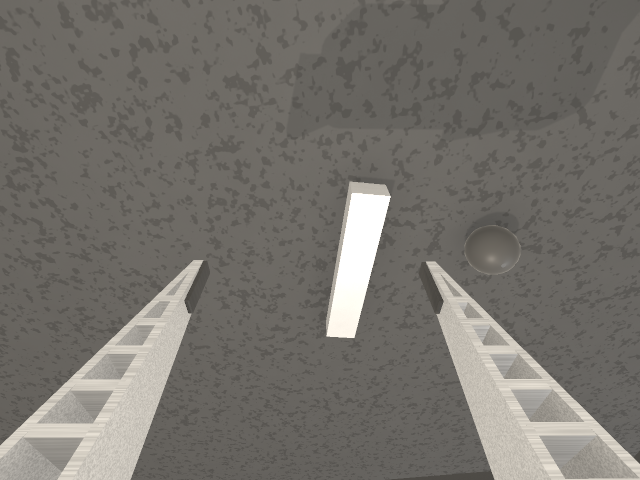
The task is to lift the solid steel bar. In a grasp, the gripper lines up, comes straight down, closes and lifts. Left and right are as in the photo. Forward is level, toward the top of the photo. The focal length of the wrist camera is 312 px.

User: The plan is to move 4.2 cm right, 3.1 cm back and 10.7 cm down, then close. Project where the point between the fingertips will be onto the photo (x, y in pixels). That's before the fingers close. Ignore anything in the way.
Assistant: [367, 212]

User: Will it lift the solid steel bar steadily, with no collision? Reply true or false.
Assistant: false

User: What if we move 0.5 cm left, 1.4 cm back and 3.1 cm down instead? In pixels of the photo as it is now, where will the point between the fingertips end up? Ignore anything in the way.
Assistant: [305, 251]

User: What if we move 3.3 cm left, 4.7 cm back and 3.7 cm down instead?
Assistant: [265, 287]

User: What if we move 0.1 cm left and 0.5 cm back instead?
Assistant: [313, 275]

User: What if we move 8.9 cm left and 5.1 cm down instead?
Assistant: [167, 214]

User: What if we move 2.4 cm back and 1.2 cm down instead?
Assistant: [315, 288]

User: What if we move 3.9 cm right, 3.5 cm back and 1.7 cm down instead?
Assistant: [382, 294]

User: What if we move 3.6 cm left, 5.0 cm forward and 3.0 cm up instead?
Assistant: [191, 203]

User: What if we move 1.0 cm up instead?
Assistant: [314, 281]
